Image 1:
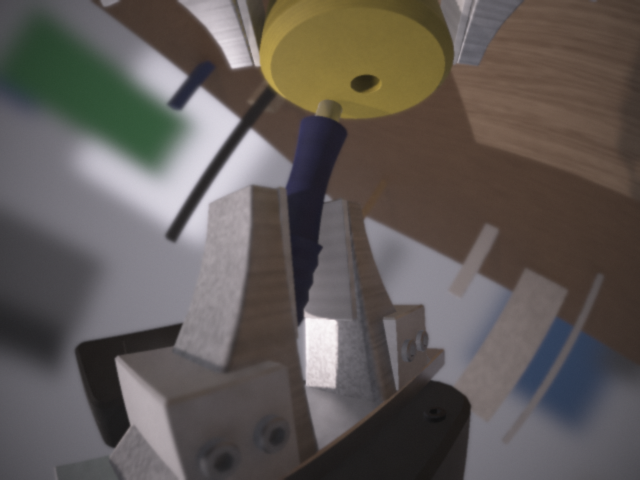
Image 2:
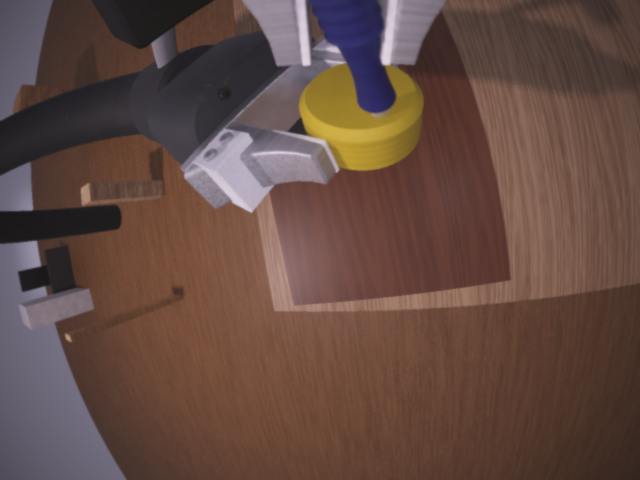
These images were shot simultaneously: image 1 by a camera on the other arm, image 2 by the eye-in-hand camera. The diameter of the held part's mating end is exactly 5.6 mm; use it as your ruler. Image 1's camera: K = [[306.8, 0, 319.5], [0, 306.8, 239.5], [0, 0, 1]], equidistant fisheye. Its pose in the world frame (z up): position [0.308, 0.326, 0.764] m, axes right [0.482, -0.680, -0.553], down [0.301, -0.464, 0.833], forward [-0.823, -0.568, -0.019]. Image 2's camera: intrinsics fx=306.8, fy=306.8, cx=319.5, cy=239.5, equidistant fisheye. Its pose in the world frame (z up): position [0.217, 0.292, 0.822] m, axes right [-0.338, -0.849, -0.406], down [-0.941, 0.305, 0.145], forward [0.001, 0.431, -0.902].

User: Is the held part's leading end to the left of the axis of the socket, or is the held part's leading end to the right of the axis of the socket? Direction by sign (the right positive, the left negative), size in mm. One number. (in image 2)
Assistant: 2.1
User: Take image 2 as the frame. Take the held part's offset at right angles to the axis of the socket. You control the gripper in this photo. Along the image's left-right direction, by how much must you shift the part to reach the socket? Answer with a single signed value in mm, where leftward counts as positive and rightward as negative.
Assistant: +2.1 mm
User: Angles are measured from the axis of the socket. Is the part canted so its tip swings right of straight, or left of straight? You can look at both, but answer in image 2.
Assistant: Right
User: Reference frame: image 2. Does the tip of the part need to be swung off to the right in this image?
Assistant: No.
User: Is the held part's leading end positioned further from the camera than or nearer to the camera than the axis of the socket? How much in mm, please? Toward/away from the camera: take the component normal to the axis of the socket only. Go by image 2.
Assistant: 10.3 mm nearer
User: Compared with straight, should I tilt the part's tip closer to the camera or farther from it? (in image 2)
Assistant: Closer to the camera.
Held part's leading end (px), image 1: [330, 106]
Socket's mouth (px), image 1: [366, 84]
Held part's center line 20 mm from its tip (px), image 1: [307, 184]
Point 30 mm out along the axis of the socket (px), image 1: [374, 222]
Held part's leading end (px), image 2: [380, 110]
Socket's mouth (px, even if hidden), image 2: [372, 90]
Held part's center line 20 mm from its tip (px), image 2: [366, 63]
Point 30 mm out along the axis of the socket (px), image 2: [364, 3]
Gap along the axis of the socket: 0.8 mm
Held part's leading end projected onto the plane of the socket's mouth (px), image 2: [380, 112]
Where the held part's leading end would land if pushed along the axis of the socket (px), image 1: [330, 103]
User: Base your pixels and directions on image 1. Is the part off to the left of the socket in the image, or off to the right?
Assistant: It's off to the left.
